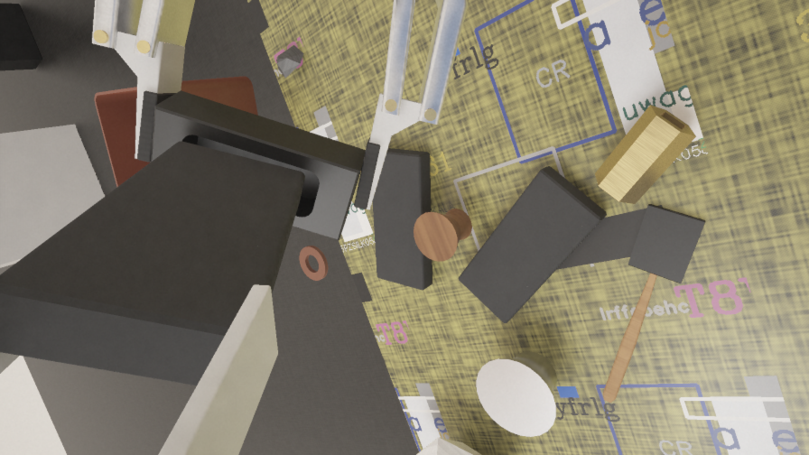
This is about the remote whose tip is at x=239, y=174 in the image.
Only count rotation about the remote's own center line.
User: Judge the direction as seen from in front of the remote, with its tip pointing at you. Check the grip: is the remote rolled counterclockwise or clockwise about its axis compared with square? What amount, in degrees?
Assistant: counterclockwise, 15.5°
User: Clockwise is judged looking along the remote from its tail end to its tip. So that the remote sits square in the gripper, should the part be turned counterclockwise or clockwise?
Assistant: counterclockwise
